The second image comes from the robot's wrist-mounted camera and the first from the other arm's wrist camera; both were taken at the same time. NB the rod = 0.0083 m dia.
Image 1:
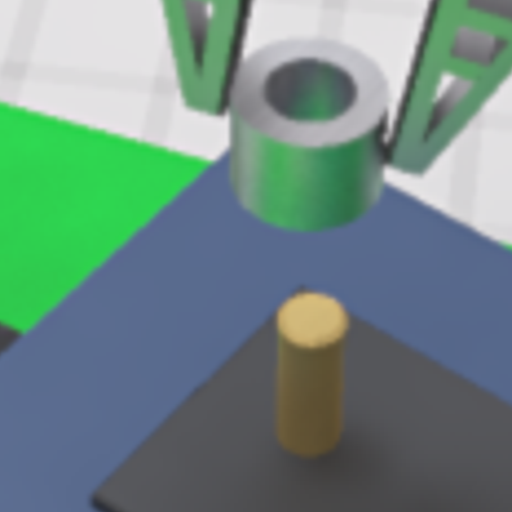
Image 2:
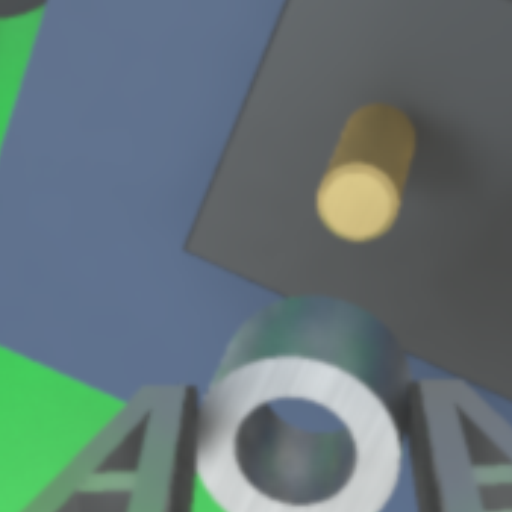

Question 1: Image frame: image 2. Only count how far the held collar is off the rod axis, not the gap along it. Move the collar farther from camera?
No
